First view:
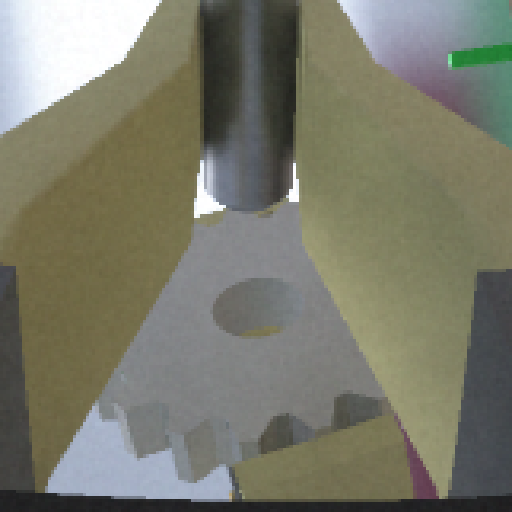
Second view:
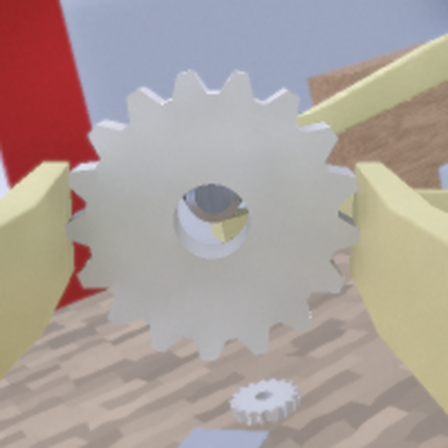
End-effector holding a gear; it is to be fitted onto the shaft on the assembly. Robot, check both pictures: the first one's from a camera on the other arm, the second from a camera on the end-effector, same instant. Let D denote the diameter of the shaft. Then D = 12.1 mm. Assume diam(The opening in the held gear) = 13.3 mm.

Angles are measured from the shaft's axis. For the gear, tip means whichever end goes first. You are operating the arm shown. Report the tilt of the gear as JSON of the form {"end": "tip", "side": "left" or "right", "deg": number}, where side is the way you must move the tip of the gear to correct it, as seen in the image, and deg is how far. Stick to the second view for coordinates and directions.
{"end": "tip", "side": "left", "deg": 2}

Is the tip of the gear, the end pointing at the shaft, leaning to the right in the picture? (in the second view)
Yes

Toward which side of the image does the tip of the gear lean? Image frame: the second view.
Right

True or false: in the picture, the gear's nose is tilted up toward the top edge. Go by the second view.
True

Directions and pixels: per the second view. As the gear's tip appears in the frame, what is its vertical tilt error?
Tip tilted up

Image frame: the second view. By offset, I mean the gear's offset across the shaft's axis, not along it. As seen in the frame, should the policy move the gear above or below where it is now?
Above

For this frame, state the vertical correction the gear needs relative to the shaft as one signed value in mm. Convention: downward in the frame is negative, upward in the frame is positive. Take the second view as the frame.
+2 mm

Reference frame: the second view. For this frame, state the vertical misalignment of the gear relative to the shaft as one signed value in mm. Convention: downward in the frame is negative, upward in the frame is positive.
-2 mm
